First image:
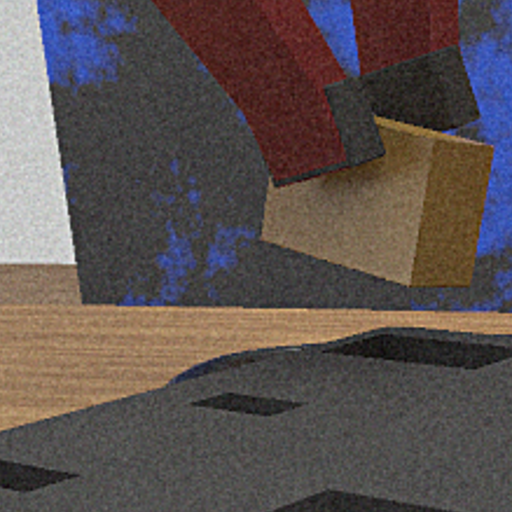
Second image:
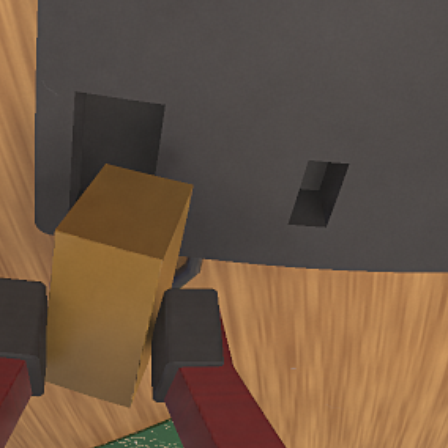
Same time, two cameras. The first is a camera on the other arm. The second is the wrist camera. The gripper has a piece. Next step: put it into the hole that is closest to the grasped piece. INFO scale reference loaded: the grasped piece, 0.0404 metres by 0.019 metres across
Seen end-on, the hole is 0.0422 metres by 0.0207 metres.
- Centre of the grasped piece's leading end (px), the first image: [364, 263]
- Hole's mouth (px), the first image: [425, 350]
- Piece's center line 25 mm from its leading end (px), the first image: [384, 139]
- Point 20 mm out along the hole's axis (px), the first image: [418, 255]
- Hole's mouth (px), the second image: [112, 170]
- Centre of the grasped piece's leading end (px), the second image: [136, 250]
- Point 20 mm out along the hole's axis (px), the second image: [98, 225]
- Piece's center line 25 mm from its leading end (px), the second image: [100, 318]
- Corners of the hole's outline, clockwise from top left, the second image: [74, 91], [165, 104], [145, 237], [68, 224]
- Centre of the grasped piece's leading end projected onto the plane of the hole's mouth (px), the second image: [145, 196]
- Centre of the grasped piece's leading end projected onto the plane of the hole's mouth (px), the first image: [373, 356]
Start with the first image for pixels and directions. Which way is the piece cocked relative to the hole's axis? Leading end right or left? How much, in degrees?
Left, 13.9°
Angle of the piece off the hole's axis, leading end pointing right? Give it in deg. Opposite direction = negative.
-13.9
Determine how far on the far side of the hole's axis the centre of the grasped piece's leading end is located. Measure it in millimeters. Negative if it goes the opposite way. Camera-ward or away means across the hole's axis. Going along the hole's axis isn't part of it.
-2
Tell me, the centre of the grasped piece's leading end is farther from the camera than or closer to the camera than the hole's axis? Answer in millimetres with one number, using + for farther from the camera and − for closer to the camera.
-2
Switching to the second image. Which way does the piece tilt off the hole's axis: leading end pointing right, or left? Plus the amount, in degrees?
Right, 10.0°
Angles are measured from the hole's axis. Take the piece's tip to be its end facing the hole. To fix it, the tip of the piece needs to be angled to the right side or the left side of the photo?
It needs to be angled to the left side.
